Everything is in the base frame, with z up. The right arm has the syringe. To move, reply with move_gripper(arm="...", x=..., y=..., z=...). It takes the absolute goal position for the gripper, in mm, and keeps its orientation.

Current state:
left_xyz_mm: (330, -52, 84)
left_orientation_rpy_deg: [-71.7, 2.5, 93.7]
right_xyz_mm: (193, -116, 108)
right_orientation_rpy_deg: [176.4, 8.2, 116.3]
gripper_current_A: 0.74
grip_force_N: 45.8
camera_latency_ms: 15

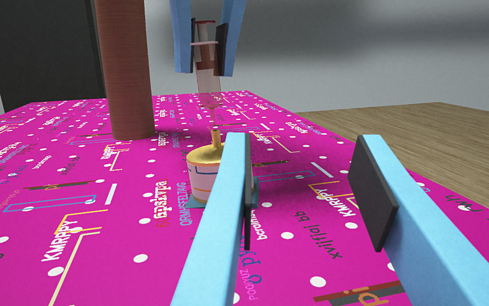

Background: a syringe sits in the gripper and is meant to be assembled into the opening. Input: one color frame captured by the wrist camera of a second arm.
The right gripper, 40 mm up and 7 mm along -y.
move_gripper(arm="right", x=193, y=-123, z=148)
